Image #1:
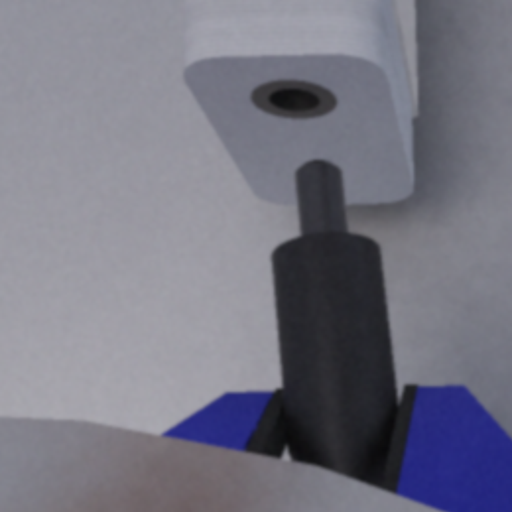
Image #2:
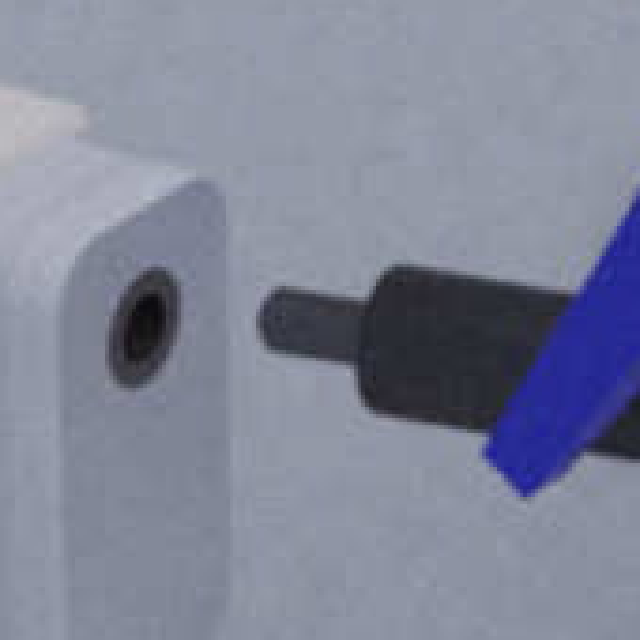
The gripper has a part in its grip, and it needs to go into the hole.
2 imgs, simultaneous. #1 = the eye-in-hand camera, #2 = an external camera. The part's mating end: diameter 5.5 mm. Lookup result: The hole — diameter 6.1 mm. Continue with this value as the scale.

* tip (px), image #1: (317, 167)
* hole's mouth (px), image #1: (294, 99)
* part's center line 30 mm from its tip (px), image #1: (343, 414)
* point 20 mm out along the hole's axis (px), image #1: (294, 257)
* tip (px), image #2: (268, 317)
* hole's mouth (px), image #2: (144, 328)
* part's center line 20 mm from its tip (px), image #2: (492, 357)
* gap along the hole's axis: 9.9 mm
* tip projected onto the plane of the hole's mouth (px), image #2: (166, 287)
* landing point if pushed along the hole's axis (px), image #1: (317, 89)

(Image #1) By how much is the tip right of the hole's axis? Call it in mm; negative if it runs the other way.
2.7

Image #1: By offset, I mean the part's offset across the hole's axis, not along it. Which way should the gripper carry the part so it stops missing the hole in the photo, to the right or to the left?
It should carry it to the left.

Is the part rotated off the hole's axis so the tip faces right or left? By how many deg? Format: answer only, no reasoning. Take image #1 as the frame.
left, 5 degrees

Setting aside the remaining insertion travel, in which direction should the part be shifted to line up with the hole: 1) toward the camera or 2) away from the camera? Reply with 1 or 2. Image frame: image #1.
2

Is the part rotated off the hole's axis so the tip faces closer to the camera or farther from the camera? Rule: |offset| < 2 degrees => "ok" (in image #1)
farther

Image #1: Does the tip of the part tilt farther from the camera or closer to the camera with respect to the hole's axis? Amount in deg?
farther, 4 degrees

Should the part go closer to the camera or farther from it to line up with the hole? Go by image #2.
Closer

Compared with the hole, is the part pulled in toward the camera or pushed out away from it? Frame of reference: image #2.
Pushed out
